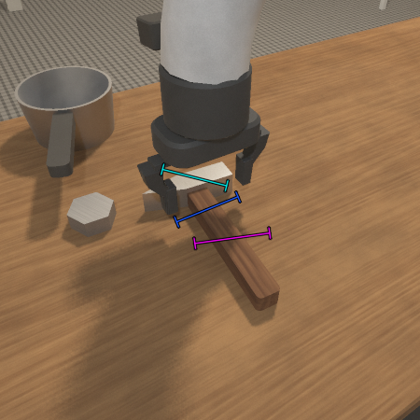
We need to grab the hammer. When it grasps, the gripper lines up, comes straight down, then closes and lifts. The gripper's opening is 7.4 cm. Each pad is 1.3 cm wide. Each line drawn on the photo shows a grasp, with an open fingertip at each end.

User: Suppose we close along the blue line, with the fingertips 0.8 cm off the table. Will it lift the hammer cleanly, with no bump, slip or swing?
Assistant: Yes.
